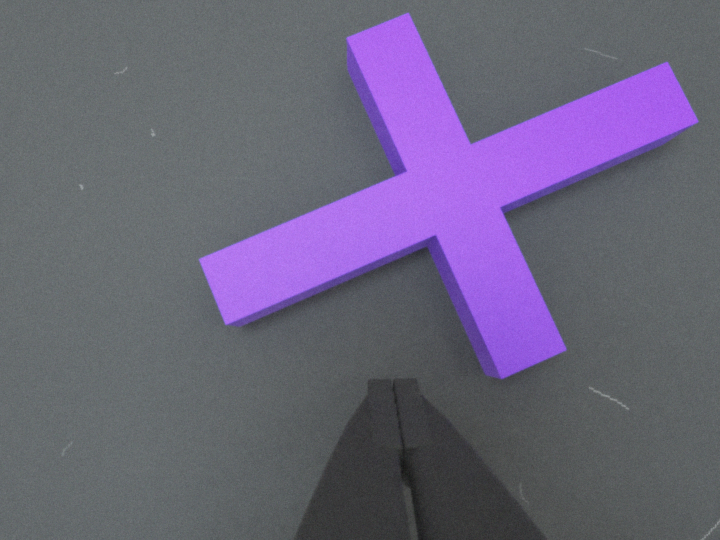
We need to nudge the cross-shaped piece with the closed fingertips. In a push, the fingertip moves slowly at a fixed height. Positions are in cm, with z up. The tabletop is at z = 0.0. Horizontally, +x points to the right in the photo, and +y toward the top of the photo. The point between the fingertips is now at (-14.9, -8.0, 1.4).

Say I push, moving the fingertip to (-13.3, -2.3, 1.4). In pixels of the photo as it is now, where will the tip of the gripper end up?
(450, 183)

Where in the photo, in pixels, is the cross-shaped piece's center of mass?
(447, 197)

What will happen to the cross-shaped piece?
It slides along with almost no turn.

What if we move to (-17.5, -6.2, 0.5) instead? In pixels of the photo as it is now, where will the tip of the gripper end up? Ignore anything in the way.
(300, 326)

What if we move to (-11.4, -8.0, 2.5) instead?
(539, 399)

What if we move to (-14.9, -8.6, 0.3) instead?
(389, 412)

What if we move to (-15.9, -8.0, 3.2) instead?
(355, 402)
